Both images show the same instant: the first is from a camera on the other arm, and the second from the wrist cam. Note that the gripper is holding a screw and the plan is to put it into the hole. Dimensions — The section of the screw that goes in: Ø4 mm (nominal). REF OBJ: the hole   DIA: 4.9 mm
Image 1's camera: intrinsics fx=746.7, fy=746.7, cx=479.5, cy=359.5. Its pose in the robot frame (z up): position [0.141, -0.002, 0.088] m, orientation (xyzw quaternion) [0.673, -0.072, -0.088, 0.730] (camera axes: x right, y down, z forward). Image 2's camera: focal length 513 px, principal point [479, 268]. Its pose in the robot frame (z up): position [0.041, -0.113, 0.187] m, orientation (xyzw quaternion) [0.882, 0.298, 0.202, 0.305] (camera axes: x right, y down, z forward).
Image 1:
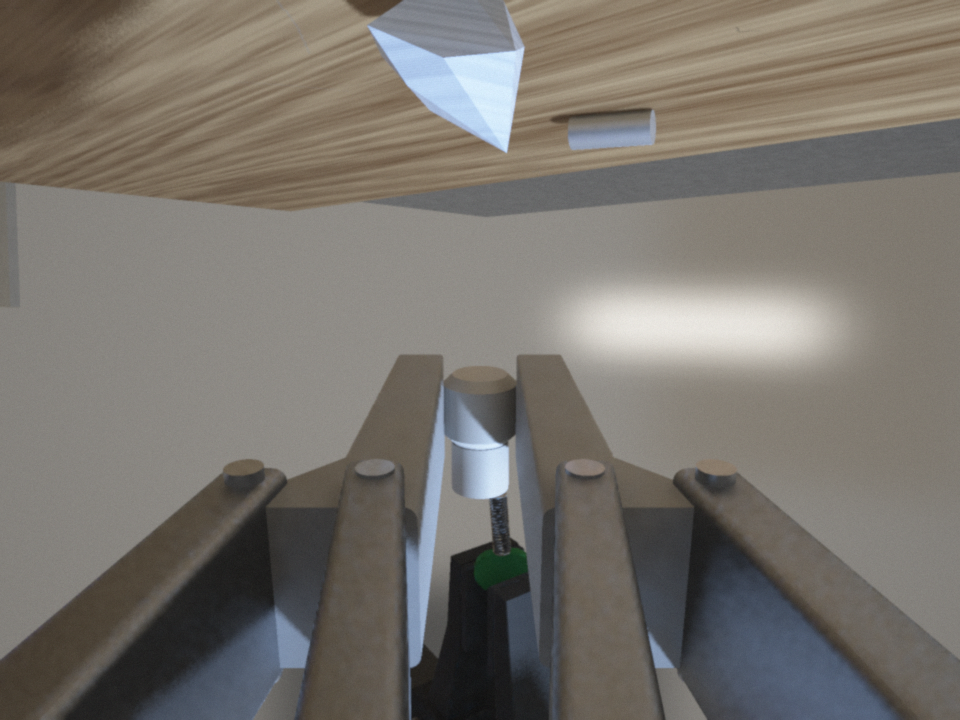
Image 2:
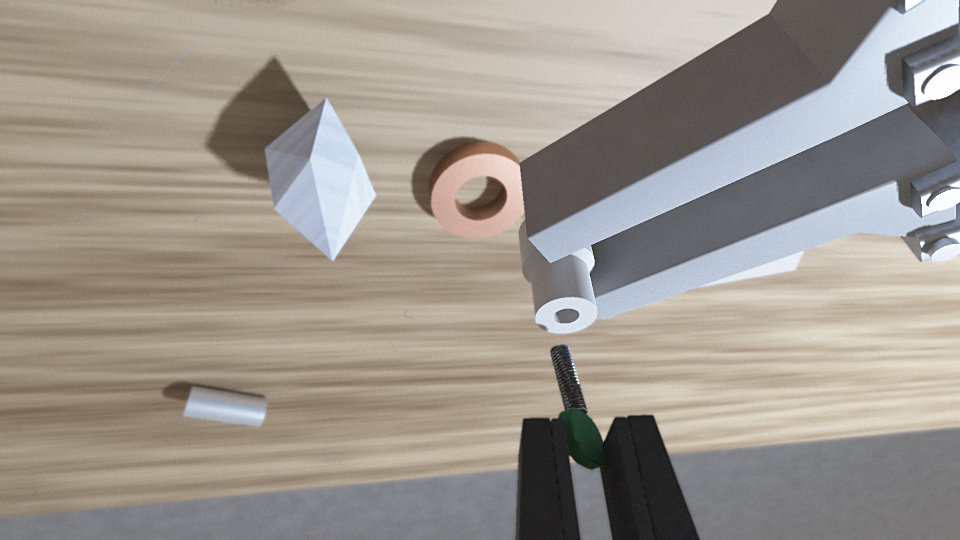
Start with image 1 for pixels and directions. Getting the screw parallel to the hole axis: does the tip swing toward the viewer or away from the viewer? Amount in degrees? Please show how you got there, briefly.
Tip at [497, 494]
10 mm back along its center line: [501, 538]
If it were straight, that would be at [497, 536]
The difference has a component of 1.8 px toward the viewer
At about 2.35 px/mm, that's 1.8 / 2.35 = 0.8 mm
Its back end leans asin(0.8 / 10) = 5° that way, so its tip points away from the viewer
=> 5° toward
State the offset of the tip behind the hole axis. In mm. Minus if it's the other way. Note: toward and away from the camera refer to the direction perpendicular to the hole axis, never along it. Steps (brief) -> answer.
Image 1: tip at [497, 494], hole at [479, 486]
Image 2: tip at [559, 348], hole at [566, 316]
Let g be the gap along the axis, d the offset away from image 1's camera, and s the offset to the right in image 1
s ≈ 3.7 mm
In image 1 it looks 1.7 mm out along the axis: 0.9 g - 0.43 d + 0.01 s = 1.7
In image 2 it looks -2.2 mm across the axis (right is positive): -0.92 d + 0.39 s = -2.2
Solving: g = 3.7 mm, d = 4.0 mm
=> 4.0
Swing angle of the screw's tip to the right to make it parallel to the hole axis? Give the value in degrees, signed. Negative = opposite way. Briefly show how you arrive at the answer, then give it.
Tip at [497, 494]
10 mm back along its center line: [501, 538]
If it were straight, that would be at [497, 536]
The difference has a component of 3.7 px to the right
At about 4.69 px/mm, that's 3.7 / 4.69 = 0.8 mm
Its back end leans asin(0.8 / 10) = 5° that way, so its tip points to the left
=> 5
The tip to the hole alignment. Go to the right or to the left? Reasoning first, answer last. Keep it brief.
Tip at [497, 494], hole at [479, 486]
Gap along the axis ≈ 3.7 mm
Pushed straight in, it lands at [497, 477]
Its miss has a component of 17.8 px to the right
Scale that way ≈ 4.85 px/mm
Offset = 17.8 / 4.85 = 3.7 mm
=> left
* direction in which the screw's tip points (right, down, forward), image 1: [-0.08, -0.98, -0.20]
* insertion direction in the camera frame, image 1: [0.00, -0.96, -0.27]
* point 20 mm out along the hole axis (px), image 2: [583, 418]
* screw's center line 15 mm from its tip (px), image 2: [579, 424]
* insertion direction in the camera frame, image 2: [-0.02, -0.75, 0.66]
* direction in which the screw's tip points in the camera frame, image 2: [-0.13, -0.76, 0.63]
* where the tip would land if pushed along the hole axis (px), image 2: [557, 332]
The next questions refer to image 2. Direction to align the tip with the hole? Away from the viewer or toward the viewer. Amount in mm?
5.0 mm toward
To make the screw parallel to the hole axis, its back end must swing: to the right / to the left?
left
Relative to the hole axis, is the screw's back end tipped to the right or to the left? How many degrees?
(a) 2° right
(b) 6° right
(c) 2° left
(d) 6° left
b
